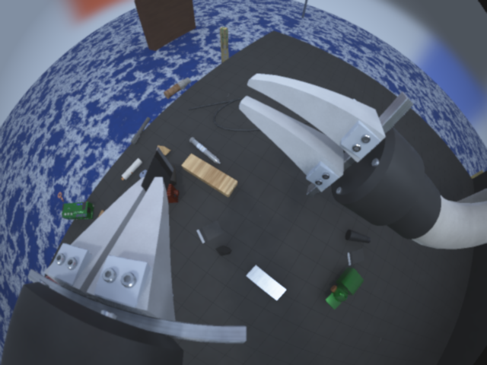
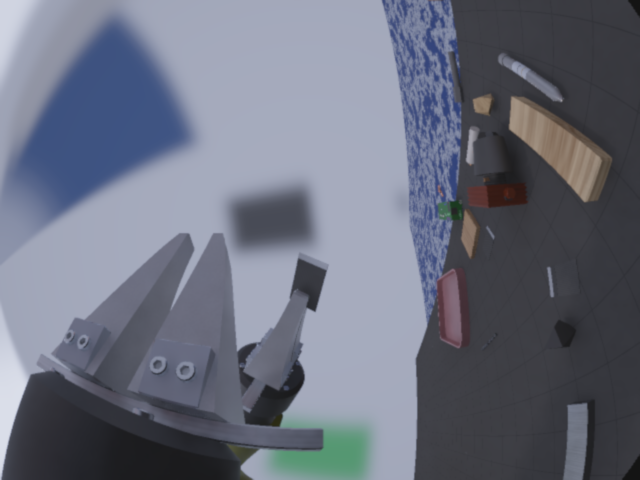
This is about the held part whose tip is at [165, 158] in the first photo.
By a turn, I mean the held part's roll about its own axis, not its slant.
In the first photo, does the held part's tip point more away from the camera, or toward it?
Away
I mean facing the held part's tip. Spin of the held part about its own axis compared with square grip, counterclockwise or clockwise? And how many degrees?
Clockwise, 17°
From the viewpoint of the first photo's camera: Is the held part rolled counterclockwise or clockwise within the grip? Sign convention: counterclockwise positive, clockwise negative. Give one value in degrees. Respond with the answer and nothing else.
17
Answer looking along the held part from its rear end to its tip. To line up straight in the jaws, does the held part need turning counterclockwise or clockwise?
Clockwise
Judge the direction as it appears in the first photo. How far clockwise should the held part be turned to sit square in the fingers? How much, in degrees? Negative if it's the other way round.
17
